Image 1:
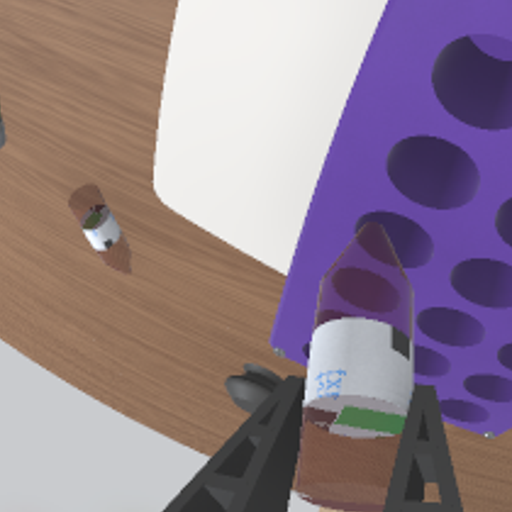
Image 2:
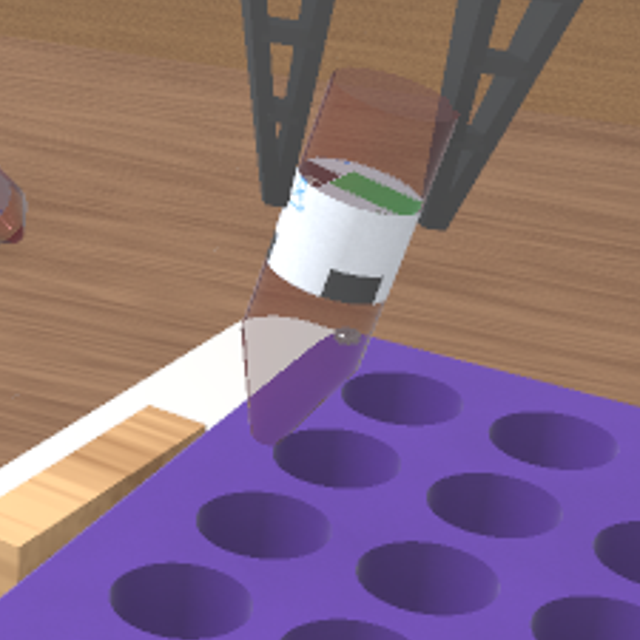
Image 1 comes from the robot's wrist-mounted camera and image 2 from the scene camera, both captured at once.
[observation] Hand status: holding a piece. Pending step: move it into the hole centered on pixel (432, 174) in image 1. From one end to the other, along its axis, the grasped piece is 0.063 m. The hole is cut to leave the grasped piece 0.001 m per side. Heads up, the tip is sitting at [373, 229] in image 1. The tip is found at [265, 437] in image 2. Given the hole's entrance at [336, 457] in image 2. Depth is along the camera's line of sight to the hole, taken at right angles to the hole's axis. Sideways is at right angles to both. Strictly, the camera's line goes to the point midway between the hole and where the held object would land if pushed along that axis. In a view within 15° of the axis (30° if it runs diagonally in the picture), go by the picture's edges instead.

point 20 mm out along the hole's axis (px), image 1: [407, 239]
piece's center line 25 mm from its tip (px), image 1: [364, 318]
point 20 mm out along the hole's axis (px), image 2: [348, 354]
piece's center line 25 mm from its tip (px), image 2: [313, 309]
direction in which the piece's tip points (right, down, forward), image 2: [-0.23, 0.84, 0.48]
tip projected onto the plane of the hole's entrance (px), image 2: [260, 483]
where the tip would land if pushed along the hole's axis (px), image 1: [384, 203]
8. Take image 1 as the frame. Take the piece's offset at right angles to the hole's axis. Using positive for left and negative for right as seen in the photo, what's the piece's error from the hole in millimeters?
+7.8 mm
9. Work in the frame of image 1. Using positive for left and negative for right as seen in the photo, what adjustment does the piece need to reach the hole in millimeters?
-7.8 mm
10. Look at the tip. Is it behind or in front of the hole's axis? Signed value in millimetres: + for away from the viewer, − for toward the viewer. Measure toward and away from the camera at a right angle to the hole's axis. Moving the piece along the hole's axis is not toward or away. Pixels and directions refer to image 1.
15.5
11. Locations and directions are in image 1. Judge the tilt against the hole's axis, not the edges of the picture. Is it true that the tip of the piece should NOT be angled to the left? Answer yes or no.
yes
